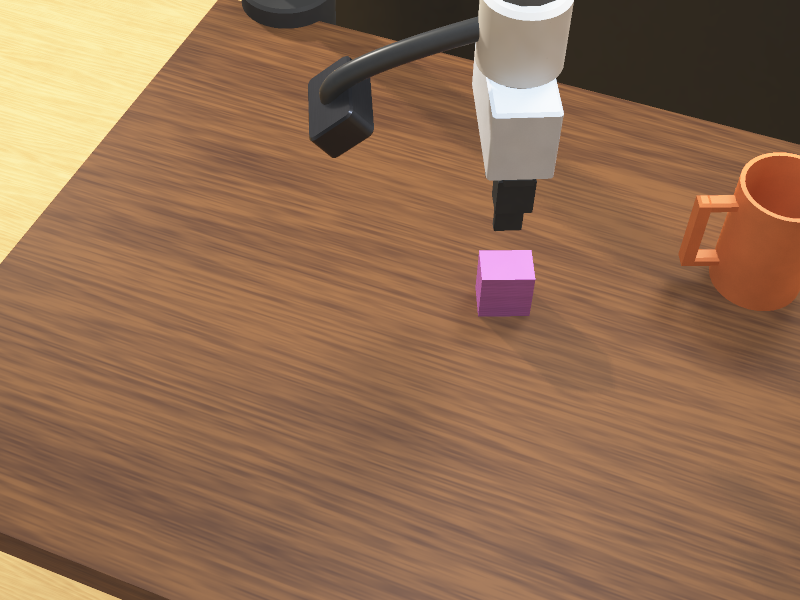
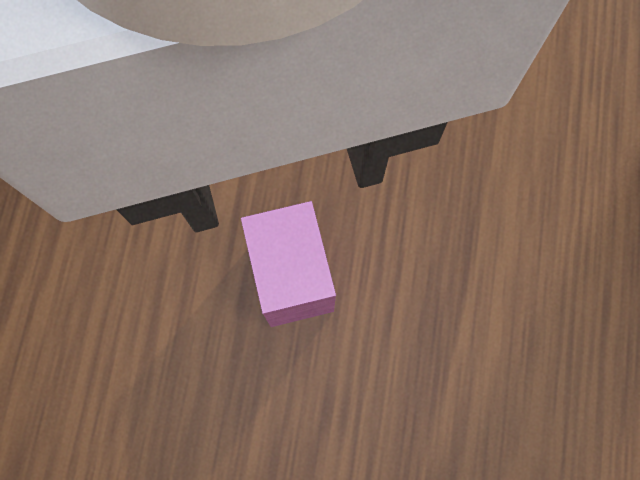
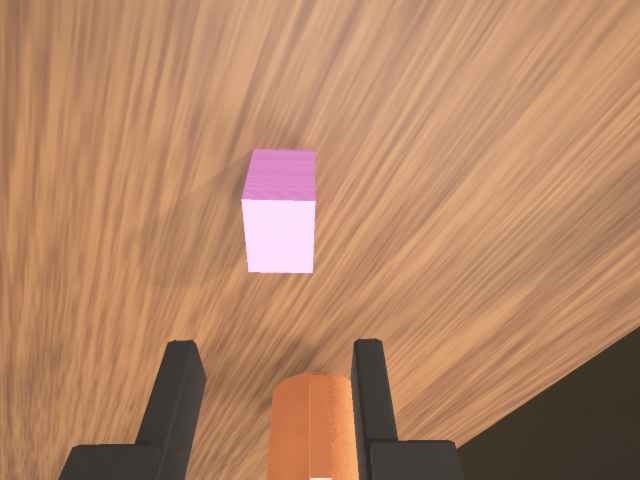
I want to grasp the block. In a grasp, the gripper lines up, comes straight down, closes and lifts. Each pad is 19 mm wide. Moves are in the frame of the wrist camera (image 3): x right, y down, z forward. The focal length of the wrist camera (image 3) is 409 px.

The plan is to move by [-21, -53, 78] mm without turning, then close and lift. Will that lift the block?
No
